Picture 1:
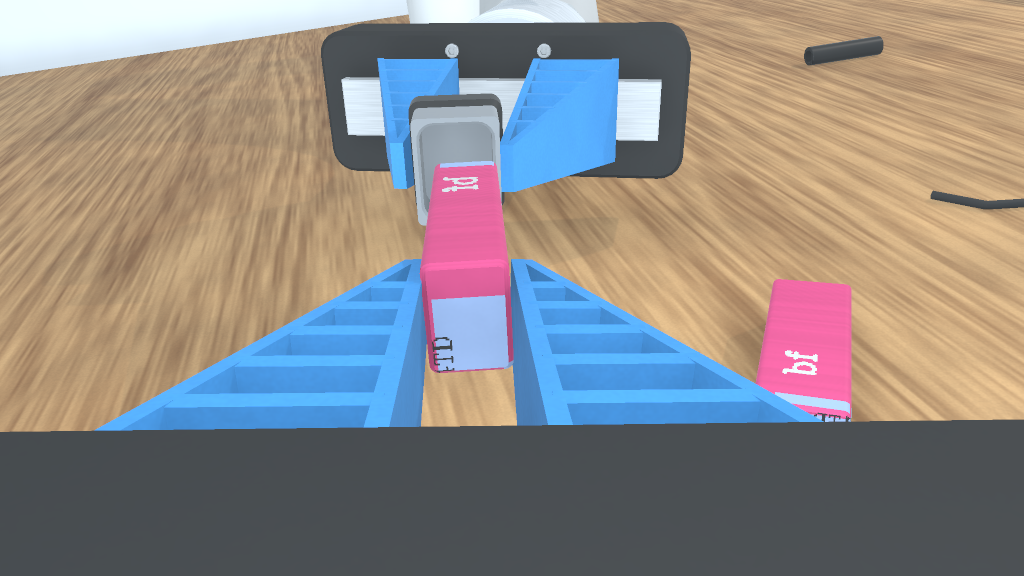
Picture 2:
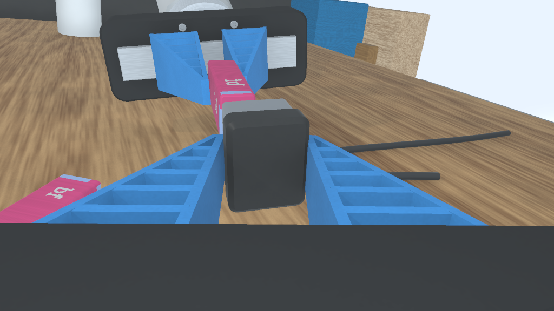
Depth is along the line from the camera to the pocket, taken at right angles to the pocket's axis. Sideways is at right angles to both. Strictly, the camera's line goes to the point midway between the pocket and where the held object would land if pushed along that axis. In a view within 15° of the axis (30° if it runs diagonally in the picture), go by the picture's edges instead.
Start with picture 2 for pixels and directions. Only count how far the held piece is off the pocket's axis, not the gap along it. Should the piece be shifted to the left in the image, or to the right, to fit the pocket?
It should be shifted to the right.
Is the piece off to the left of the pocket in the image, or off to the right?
It's off to the left.
